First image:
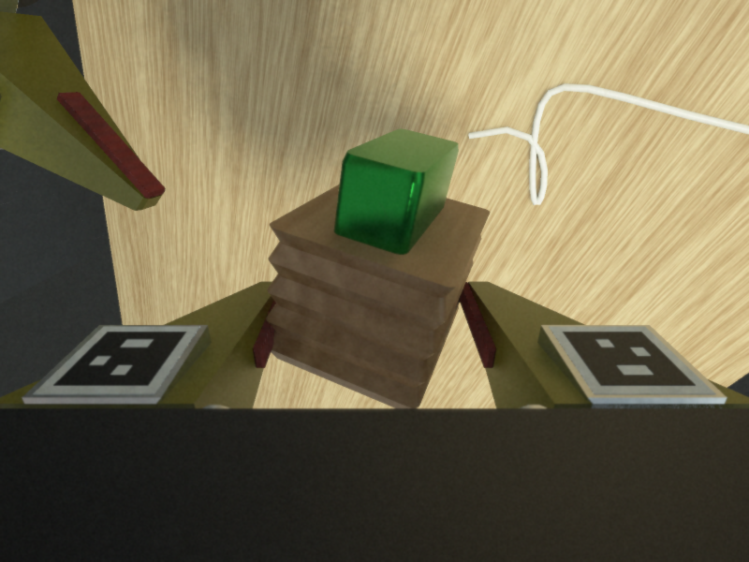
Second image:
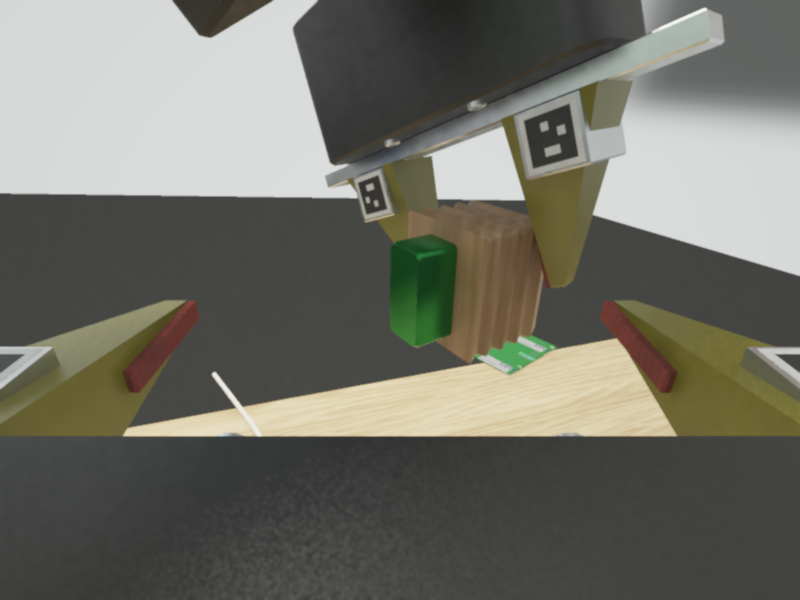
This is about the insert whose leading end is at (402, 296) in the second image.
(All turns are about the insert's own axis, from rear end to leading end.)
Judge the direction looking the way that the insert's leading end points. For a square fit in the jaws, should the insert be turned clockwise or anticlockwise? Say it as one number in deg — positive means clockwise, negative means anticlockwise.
22
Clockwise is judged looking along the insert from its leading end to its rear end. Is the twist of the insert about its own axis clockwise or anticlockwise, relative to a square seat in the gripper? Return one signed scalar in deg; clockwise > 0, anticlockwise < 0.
22
